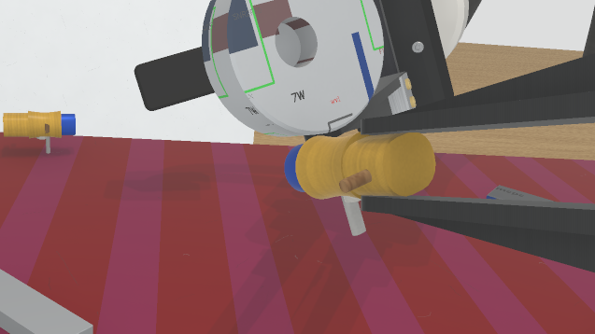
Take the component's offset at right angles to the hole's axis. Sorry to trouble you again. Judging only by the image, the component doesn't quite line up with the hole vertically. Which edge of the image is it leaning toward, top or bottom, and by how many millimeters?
Bottom, 33.3 mm
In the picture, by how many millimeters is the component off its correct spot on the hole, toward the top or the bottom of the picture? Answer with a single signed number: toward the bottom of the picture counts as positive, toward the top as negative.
+33.3 mm
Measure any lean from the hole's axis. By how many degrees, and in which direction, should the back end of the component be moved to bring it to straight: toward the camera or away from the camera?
2°, toward the camera
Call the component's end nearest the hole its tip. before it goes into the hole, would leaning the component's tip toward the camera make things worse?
yes
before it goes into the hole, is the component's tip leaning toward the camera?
yes
